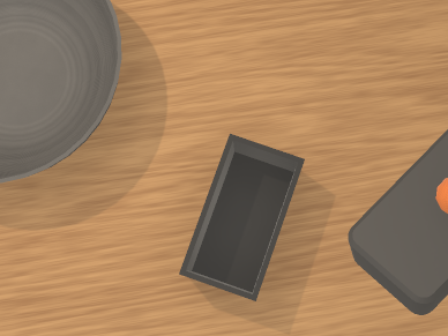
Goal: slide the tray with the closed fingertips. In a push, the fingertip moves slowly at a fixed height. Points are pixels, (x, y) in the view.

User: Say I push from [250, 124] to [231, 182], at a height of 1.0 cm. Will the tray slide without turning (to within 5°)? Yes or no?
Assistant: No
